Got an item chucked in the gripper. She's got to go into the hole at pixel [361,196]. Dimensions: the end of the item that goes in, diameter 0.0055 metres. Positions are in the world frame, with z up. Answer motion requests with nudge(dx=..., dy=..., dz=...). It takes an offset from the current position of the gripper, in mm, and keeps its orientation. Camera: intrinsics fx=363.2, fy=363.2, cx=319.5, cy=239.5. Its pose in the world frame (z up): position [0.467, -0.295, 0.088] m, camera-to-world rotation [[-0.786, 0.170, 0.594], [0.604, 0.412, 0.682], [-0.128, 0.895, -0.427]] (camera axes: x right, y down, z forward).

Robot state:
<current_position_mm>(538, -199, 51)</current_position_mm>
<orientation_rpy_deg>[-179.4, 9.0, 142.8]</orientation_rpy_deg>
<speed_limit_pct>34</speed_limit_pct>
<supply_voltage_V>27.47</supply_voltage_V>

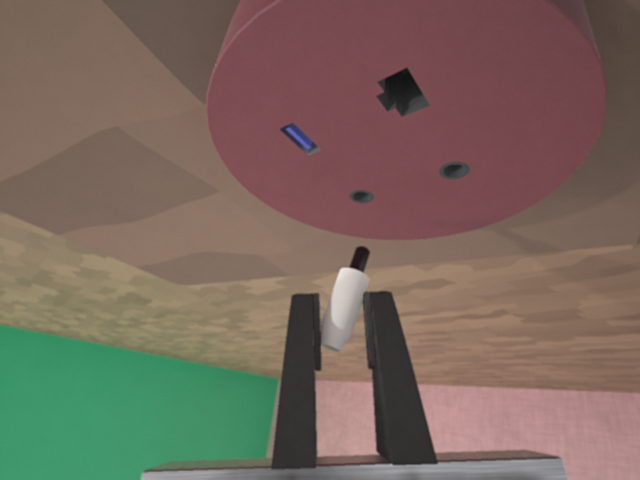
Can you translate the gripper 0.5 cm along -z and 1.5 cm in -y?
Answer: nudge(dx=0, dy=-15, dz=-5)

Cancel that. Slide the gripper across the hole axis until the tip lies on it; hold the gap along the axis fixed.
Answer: nudge(dx=-7, dy=-14, dz=0)

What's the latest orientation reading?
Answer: [-179.4, 9.0, 142.8]
